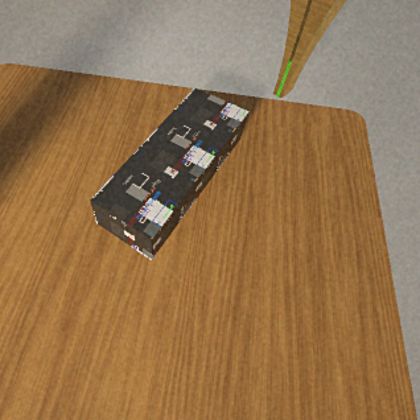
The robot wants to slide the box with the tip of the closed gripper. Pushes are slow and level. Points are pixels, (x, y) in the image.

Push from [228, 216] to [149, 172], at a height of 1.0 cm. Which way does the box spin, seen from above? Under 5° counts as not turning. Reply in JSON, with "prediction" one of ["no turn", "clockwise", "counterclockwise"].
{"prediction": "clockwise"}
